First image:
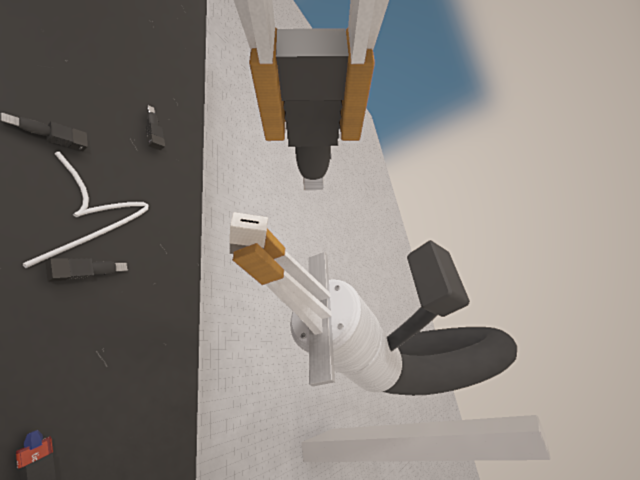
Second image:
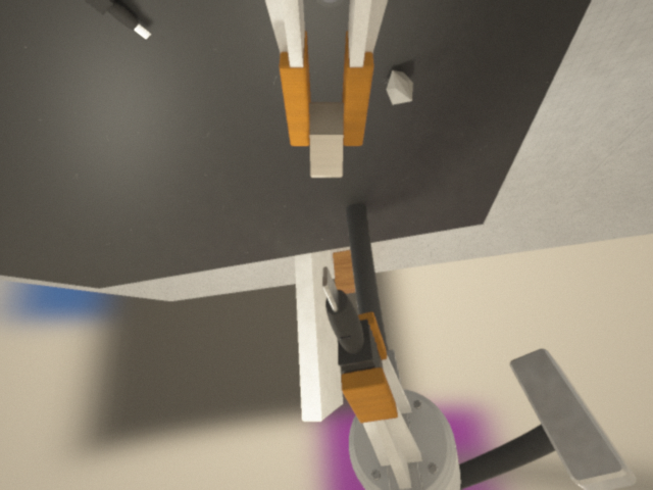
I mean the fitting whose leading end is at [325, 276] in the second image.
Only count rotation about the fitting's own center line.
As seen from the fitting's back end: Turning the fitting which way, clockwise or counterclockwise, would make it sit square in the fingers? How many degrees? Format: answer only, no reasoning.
1° clockwise
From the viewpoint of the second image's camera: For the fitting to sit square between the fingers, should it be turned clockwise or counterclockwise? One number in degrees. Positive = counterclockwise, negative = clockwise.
1
